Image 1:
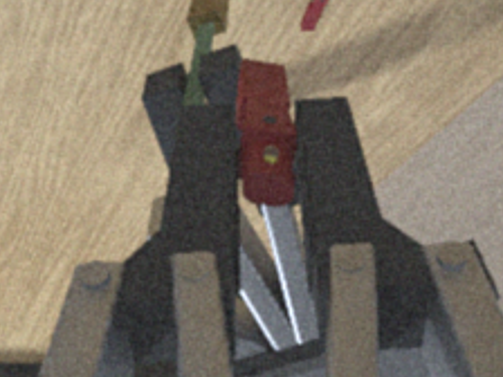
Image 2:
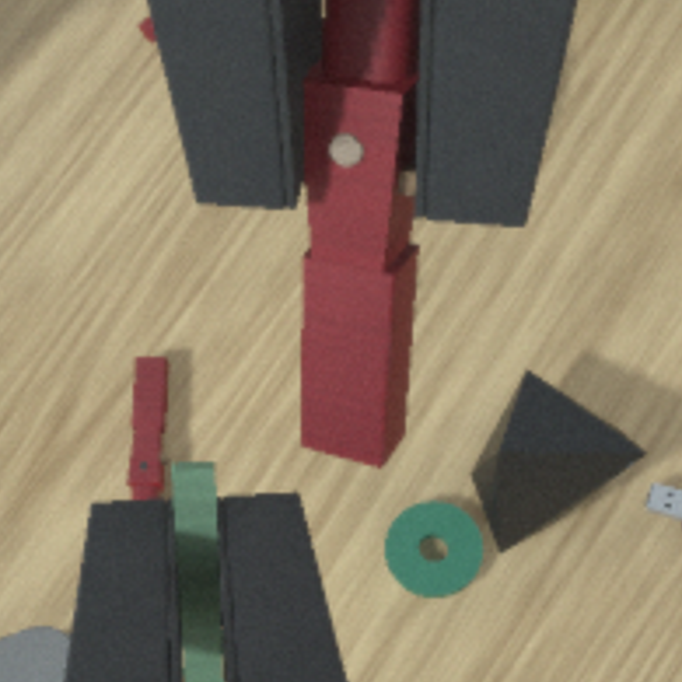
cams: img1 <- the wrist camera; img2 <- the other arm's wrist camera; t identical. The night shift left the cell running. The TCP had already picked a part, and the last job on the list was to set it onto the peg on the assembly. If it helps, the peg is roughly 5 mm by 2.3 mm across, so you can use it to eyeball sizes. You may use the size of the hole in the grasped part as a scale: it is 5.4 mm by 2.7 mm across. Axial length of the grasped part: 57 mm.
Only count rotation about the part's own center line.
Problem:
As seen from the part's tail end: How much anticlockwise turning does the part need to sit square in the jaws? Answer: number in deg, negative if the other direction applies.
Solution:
13
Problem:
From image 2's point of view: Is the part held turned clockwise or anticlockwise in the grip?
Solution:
clockwise
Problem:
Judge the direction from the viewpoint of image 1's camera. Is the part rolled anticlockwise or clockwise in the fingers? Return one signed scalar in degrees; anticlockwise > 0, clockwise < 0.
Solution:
-13
